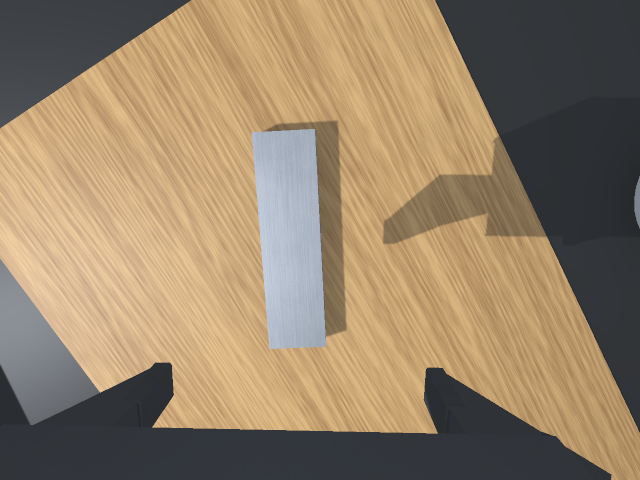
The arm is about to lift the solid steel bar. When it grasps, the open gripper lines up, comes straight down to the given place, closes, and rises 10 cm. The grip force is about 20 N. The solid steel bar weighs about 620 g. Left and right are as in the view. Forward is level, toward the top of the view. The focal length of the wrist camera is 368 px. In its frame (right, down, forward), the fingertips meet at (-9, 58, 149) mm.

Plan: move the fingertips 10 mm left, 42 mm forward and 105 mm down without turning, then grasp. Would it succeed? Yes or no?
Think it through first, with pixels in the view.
Open fingertips: (217, 234) and (370, 237)
Their height above the table: 3 mm
Way in: clear.
The fingers overlap it by 12 mm from their tips.
Width at the pads: 38 mm
Once gripped, the pads press on it head-on.
Weight: about 620 g
Center of mass: (291, 243), 4 mm horizontally from the middle of where it's gripped
The pads can hold that.
Answer: Yes

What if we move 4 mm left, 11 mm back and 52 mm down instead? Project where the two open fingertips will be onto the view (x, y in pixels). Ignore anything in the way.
(205, 345) and (390, 348)

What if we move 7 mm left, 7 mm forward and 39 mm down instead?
(190, 323) and (391, 327)

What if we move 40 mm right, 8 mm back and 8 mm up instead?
(267, 410) and (532, 415)
